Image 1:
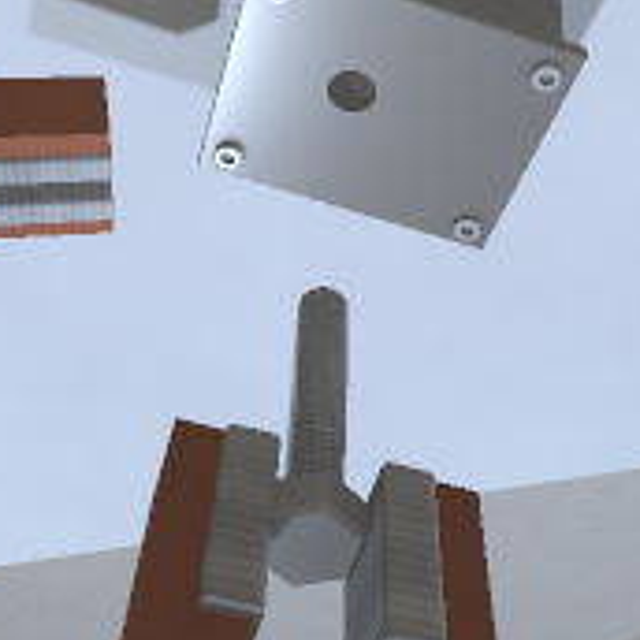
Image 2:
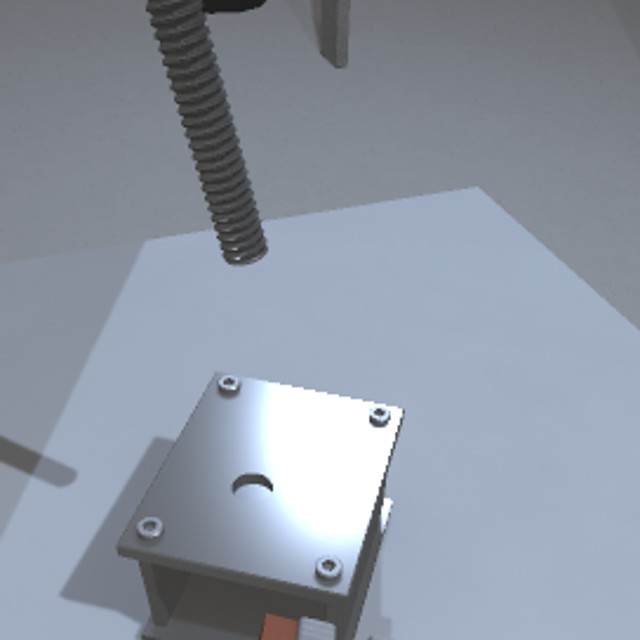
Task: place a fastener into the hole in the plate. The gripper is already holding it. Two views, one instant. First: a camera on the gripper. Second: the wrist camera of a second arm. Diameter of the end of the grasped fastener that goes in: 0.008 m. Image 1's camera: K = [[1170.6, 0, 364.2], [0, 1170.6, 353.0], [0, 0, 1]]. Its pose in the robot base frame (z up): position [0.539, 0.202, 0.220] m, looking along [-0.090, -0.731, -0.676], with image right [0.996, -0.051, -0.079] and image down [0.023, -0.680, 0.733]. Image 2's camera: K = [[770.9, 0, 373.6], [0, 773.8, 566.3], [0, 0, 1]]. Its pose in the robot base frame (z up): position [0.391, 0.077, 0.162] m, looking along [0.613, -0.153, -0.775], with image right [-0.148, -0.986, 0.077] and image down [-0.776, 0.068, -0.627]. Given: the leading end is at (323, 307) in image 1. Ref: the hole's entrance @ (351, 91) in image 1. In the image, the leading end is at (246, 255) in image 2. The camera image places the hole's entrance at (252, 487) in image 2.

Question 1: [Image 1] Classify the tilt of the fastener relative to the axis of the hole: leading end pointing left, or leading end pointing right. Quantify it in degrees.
left, 3 degrees

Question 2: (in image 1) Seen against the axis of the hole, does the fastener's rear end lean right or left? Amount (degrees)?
right, 3 degrees

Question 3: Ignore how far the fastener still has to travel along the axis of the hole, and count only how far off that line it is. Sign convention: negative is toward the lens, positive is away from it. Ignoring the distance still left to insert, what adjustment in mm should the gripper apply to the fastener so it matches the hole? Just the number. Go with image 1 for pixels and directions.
-1

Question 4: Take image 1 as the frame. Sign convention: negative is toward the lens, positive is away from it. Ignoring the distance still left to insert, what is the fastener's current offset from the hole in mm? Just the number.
1
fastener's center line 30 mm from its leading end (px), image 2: (187, 51)

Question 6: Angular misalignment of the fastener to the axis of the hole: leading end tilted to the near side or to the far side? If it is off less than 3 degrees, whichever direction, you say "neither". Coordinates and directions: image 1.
far side
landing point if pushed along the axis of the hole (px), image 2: (259, 486)
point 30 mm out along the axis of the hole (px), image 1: (336, 195)
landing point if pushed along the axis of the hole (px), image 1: (353, 98)
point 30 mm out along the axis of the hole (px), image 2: (245, 378)

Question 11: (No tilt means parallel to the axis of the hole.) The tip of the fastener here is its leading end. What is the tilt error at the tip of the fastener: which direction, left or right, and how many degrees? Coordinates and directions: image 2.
Right, 13°

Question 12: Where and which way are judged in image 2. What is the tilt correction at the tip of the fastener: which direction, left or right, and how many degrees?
Left, 13°
